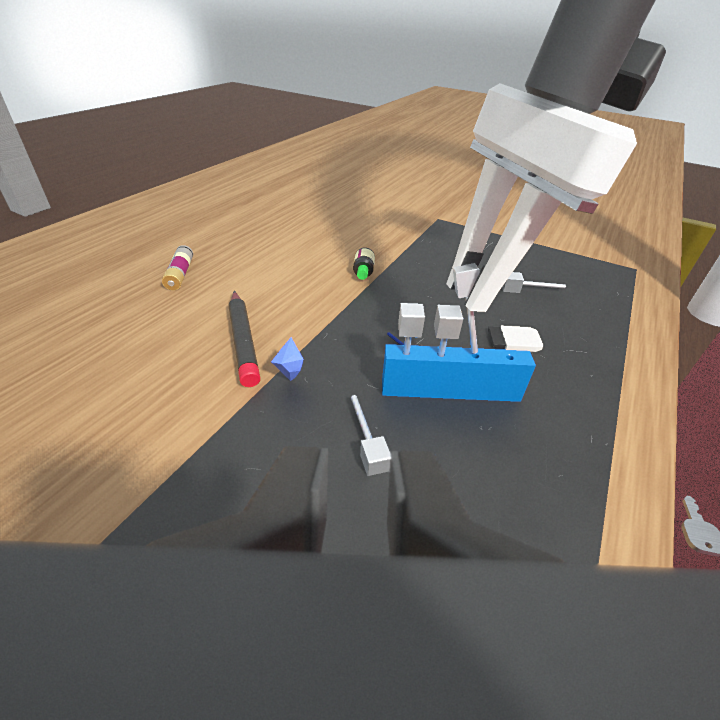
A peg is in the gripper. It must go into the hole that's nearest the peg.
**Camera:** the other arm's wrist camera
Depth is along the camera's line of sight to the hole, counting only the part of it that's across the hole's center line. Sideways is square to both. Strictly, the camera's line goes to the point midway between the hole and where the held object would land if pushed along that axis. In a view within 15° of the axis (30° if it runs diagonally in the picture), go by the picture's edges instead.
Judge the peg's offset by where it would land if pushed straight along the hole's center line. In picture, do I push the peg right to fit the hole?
Yes
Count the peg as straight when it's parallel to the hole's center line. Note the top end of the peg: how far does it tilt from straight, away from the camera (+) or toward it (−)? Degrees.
9°
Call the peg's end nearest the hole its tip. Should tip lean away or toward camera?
away
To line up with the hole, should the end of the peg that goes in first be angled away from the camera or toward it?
away
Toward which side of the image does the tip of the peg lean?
Right
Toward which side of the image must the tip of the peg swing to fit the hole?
Left
